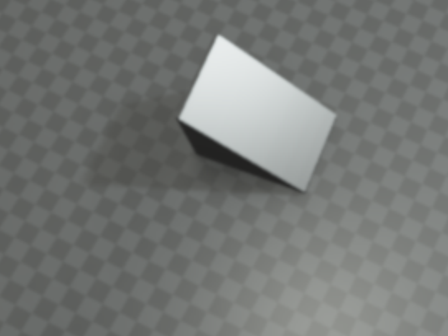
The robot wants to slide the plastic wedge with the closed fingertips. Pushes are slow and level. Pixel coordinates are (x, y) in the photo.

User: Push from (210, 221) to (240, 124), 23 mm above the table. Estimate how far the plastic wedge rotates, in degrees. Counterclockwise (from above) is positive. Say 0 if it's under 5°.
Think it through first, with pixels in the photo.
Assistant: In the photo, it goes mostly up.
The center of mass is at (247, 117). Projected to the push's height, it's at (244, 110).
The push's line passes through the center of mass.
Pushing up, through the center of mass, slides it with almost no turn.
Answer: 0
